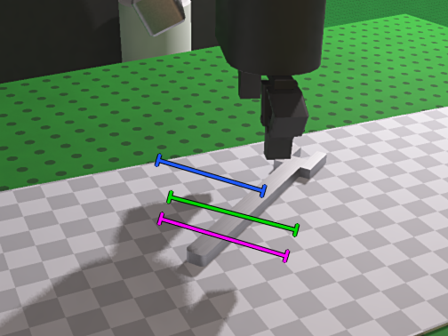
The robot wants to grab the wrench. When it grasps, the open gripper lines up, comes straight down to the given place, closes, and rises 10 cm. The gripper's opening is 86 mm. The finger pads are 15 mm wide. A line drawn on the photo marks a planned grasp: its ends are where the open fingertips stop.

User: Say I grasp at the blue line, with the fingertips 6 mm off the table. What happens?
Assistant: A finger hits the wrench on the way in.
